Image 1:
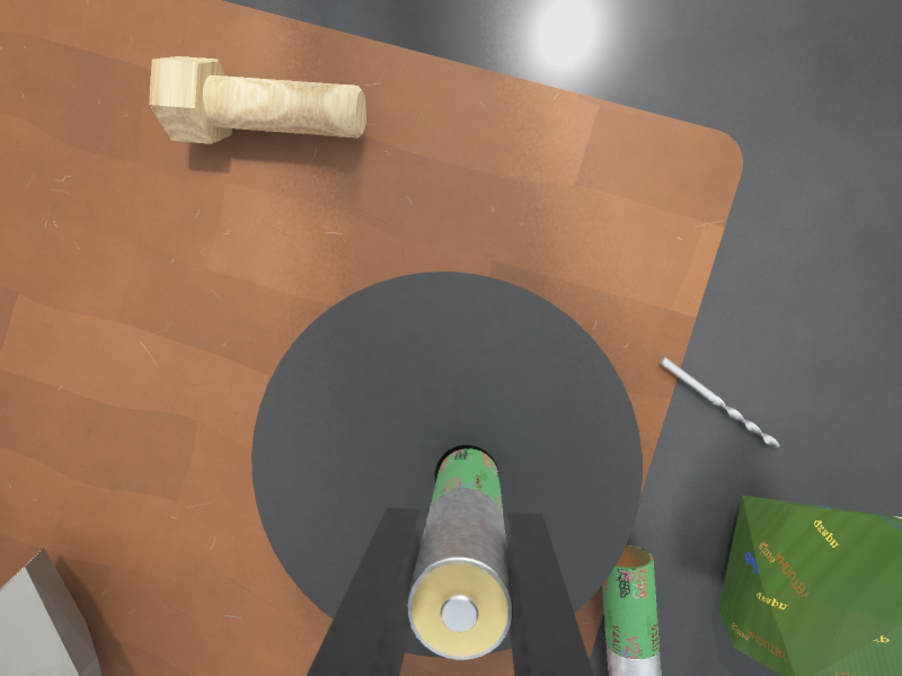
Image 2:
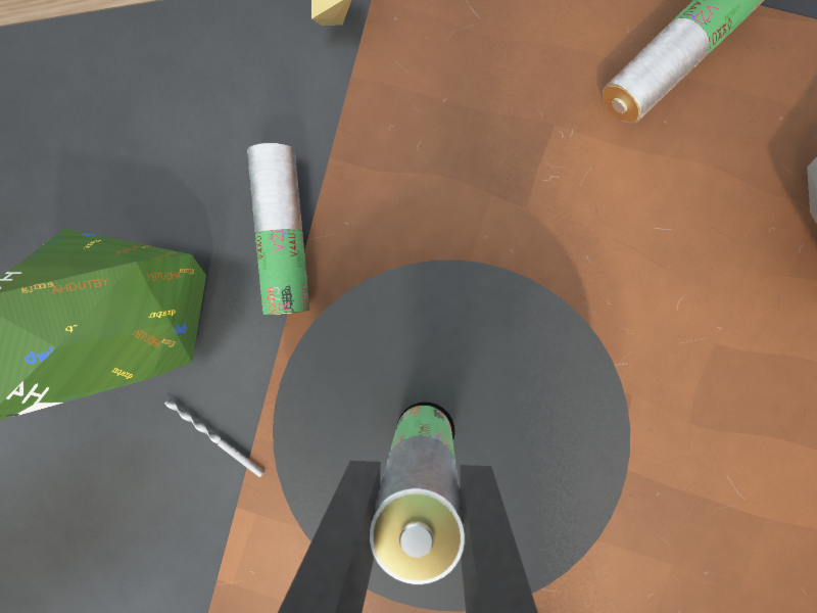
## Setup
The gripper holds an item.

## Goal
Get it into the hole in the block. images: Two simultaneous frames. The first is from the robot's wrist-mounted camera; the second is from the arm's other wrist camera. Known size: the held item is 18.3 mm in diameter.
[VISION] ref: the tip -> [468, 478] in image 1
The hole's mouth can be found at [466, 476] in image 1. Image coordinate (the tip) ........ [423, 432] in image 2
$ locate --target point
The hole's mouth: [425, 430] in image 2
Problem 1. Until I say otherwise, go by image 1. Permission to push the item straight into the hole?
Yes. It's lined up and straight, so push it straight in.

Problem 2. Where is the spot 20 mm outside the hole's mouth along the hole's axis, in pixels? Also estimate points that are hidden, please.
[465, 501]

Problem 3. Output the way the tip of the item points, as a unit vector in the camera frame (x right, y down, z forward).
[0.06, -0.07, 1.00]

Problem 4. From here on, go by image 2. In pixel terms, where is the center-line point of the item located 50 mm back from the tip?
[419, 501]

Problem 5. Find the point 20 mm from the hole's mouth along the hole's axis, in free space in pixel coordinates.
[424, 453]

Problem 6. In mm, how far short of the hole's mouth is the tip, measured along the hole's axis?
1 mm

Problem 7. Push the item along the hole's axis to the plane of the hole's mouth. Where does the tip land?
[424, 431]

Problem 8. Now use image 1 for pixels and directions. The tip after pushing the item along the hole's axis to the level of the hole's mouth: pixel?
[468, 476]
